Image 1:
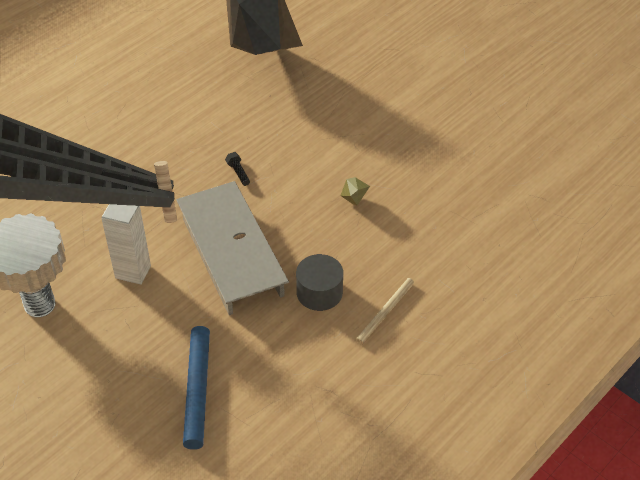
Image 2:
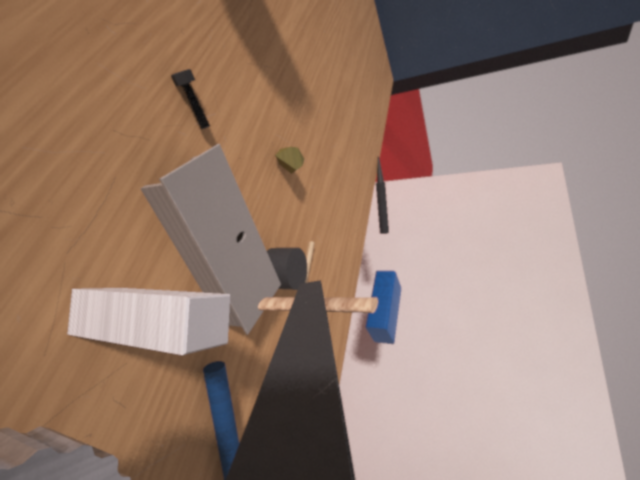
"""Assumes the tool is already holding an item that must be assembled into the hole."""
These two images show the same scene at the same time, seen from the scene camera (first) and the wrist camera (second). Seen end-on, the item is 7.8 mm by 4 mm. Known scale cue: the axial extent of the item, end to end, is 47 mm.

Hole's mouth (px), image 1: (239, 235)
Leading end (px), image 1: (171, 220)
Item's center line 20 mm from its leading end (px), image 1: (166, 196)
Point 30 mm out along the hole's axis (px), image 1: (237, 204)
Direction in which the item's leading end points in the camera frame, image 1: [0.03, 0.69, 0.72]
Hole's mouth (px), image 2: (241, 237)
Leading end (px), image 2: (264, 303)
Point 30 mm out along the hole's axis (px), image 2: (287, 235)
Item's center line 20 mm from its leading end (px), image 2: (306, 304)
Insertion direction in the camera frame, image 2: [-0.90, 0.03, 0.44]
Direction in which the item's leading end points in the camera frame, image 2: [-0.87, 0.08, 0.48]
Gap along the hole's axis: 39 mm
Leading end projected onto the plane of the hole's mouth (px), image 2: (193, 298)
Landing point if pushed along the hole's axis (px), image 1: (177, 261)
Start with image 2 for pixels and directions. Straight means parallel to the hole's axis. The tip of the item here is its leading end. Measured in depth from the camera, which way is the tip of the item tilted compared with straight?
Away from the camera
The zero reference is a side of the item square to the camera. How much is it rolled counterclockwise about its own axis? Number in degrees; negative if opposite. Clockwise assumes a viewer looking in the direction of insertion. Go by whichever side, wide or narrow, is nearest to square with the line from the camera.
+29
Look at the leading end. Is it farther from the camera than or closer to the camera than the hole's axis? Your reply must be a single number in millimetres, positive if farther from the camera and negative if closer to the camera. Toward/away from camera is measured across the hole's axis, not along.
-32
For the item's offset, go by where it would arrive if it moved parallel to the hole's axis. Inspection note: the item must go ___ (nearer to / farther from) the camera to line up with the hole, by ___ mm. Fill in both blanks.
Farther from, 32 mm
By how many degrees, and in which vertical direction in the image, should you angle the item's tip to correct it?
3° up
